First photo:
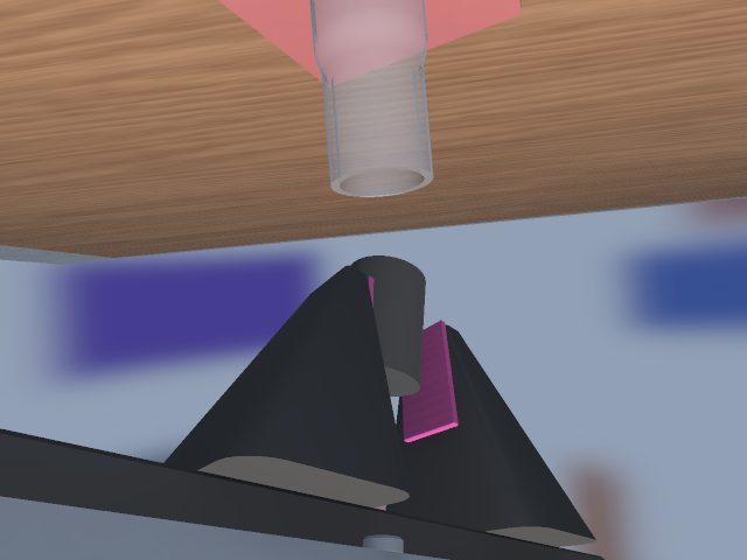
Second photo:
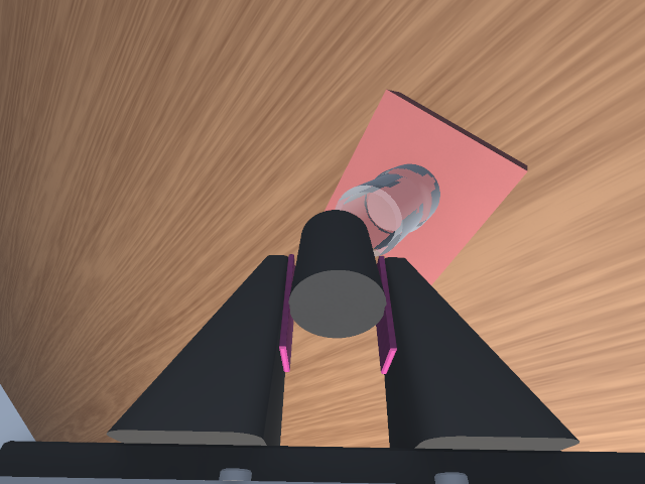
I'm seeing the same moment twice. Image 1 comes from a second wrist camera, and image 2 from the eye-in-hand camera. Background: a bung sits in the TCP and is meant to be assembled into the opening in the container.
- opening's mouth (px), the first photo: (381, 183)
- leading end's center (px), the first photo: (386, 278)
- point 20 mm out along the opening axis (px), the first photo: (387, 254)
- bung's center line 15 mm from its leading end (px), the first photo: (378, 327)
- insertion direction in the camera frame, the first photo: [-0.08, -1.00, 0.04]
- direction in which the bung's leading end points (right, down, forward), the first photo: [0.16, -0.84, 0.52]
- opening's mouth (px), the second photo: (366, 222)
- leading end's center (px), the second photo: (334, 239)
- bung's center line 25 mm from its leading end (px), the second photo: (336, 295)
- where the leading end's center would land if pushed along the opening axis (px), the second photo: (367, 218)
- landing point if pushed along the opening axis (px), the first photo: (378, 184)
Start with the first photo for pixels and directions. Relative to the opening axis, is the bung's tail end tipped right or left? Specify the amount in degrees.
left, 12°
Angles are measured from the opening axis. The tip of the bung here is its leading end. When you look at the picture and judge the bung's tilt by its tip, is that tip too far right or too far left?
The tip is too far right.
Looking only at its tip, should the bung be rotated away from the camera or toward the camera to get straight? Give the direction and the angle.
Toward the camera, 31°
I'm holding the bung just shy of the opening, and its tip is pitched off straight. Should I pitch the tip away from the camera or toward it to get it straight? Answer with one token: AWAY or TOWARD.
TOWARD
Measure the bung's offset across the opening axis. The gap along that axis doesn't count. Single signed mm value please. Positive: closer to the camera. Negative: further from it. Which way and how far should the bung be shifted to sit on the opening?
0.9
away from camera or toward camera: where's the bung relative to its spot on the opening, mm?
away from camera, 0.9 mm
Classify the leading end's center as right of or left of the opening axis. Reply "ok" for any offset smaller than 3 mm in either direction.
ok
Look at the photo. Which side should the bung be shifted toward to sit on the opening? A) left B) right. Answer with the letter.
B
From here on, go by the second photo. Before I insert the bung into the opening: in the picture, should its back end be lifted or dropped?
Lifted
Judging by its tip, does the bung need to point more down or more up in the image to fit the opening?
down
